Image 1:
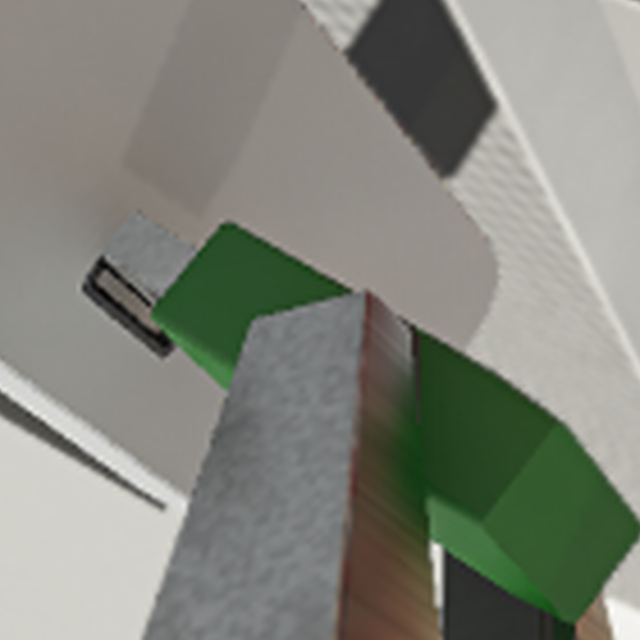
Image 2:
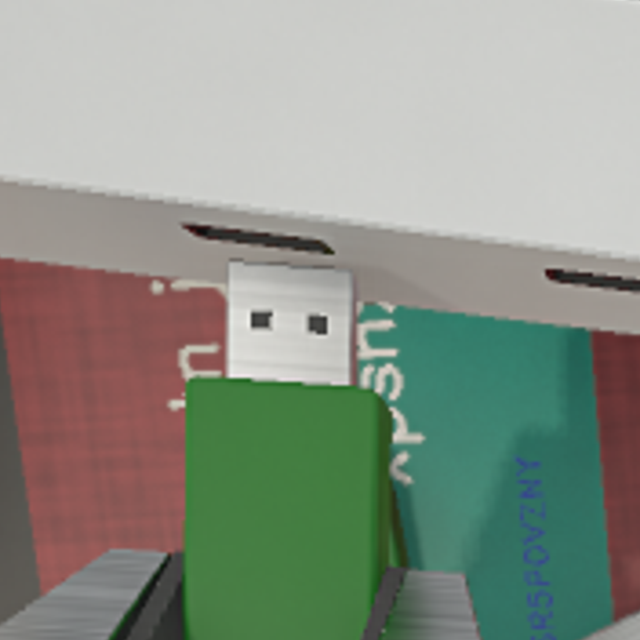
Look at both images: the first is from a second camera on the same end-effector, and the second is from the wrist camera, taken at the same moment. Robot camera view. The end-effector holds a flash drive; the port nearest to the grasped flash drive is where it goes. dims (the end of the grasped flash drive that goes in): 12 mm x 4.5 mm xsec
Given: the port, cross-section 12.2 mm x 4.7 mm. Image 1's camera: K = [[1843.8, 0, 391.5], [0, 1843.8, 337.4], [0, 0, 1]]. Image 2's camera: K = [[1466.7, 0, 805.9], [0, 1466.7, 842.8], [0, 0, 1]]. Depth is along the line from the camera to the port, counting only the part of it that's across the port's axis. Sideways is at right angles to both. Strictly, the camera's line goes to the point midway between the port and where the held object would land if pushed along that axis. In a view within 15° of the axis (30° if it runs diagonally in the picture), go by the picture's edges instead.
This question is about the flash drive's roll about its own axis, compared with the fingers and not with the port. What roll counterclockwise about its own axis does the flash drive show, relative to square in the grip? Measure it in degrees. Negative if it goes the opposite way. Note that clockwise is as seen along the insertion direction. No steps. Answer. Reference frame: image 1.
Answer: -4

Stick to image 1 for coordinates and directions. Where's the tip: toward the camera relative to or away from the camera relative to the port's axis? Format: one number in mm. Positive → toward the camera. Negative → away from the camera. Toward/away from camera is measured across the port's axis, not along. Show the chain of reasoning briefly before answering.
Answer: Image 1: tip at x=154, y=269, port at x=143, y=296
Image 2: tip at x=294, y=270, port at x=259, y=238
Let g be the gap along the axis, d the offset away from image 1's camera, and s the offset downward in image 1
s ≈ -2.4 mm
In image 1 it looks -0.2 mm out along the axis: 0.73 g + 0.68 d + 0.01 s = -0.2
In image 2 it looks 3.5 mm across the axis (right is positive): -0.89 d - 0.46 s = 3.5
Solving: g = 2.3 mm, d = -2.7 mm
=> 2.7

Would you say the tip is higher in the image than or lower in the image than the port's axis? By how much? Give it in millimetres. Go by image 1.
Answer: 2.4 mm higher

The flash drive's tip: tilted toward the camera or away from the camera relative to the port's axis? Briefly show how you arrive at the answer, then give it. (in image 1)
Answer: If it were straight, the flash drive would be seen about 47° from end-on
It's seen about 43° from end-on
Its back end leans 47 - 43 = 4° toward the camera, so its tip points away from the camera
=> Away

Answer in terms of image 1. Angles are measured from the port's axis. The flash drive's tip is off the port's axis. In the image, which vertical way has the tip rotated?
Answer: Up
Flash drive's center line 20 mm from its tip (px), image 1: x=307, y=365
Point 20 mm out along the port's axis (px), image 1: x=312, y=378
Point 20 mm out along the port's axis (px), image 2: x=250, y=445
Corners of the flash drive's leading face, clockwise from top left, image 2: x=227, y=258, x=352, y=268, x=360, y=282, x=238, y=273
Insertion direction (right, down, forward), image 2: [0.10, -0.98, -0.15]
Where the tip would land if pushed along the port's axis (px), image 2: x=296, y=247
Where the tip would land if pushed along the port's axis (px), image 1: x=136, y=261

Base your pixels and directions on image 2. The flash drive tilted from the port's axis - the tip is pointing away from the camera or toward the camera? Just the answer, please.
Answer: Away

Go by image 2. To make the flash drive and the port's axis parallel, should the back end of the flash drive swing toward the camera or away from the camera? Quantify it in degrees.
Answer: 6° away
